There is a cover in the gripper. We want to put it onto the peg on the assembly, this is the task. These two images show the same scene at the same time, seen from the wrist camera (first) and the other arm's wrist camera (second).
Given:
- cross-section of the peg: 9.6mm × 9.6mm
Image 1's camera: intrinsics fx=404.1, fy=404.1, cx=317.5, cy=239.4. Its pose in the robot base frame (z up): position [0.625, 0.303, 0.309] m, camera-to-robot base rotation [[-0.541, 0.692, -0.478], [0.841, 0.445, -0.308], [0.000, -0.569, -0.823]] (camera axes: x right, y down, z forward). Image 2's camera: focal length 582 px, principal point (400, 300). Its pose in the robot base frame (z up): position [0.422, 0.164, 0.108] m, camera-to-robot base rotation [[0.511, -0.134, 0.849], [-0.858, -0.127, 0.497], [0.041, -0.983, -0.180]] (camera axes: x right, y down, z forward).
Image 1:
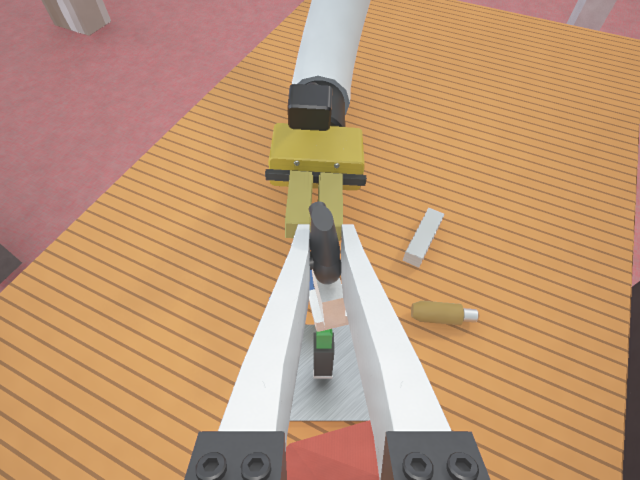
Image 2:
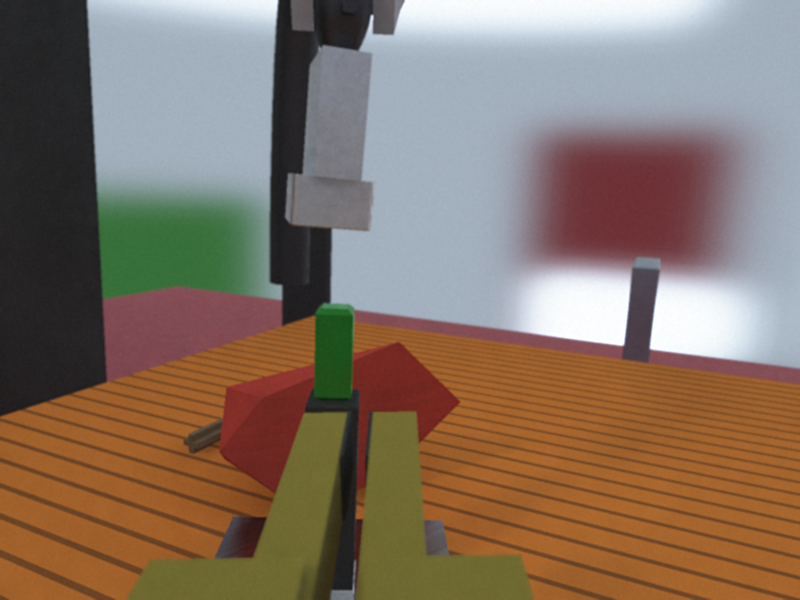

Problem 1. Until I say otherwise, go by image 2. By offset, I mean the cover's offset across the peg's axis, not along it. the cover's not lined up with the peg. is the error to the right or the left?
to the left
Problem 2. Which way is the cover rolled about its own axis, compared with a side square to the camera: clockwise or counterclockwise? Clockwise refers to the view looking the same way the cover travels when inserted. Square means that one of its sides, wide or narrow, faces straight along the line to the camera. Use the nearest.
counterclockwise
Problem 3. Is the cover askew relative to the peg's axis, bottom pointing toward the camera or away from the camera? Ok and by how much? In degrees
1° away
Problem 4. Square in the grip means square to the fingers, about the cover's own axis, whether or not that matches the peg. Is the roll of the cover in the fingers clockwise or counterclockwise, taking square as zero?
counterclockwise
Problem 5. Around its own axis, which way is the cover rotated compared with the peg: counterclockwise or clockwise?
counterclockwise
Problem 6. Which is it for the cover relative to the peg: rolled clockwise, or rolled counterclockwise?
counterclockwise
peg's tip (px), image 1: (324, 327)
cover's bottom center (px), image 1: (329, 312)
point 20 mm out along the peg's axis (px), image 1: (324, 313)
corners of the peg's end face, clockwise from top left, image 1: (318, 321), (329, 321), (330, 332), (318, 332)
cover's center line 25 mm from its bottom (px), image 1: (328, 290)
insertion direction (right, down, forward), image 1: [0.00, 0.57, 0.82]
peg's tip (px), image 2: (335, 306)
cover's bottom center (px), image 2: (326, 224)
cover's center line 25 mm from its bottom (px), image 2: (333, 123)
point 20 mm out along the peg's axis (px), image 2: (337, 229)
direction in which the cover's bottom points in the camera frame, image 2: [-0.10, 0.98, 0.20]
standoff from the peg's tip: 21 mm
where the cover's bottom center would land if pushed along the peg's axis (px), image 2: (324, 305)
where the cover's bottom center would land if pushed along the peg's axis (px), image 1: (329, 327)
